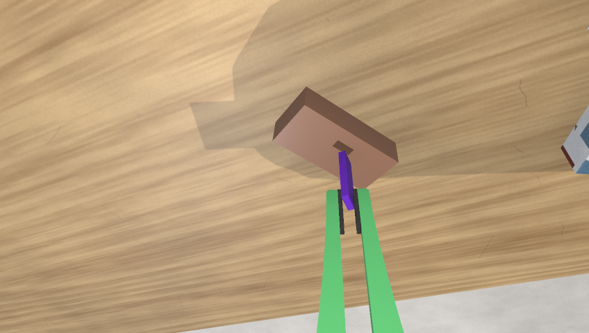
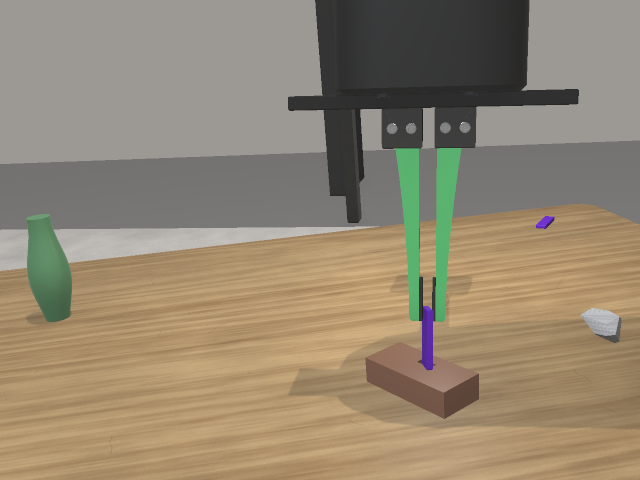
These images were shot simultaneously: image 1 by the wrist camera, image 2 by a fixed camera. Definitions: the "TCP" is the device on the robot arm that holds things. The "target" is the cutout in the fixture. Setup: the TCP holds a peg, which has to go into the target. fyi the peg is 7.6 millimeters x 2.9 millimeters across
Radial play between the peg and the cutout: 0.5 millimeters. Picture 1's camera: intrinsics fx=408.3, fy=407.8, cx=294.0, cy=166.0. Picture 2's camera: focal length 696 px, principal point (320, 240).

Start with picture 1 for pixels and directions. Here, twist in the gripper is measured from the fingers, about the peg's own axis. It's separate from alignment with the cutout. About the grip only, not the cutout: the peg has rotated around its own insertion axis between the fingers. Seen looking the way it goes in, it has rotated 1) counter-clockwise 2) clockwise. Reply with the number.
1
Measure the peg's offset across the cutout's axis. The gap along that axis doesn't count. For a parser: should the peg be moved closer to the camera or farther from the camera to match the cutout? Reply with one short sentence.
It should be moved closer to the camera.
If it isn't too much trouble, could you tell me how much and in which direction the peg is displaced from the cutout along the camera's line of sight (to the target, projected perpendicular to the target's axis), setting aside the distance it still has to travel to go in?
5.1 mm away from the camera
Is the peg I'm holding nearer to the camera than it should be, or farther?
It's farther than it should be.
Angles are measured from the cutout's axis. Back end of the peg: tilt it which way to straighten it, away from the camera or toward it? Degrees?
Away from the camera, 6°
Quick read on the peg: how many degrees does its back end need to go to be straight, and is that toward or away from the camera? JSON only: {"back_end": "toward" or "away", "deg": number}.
{"back_end": "away", "deg": 6}
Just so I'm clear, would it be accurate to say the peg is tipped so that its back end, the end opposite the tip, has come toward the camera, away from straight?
Yes
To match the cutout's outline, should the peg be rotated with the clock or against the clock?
against
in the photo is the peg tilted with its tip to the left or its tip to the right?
left
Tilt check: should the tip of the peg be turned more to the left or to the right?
right
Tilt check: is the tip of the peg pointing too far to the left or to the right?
left
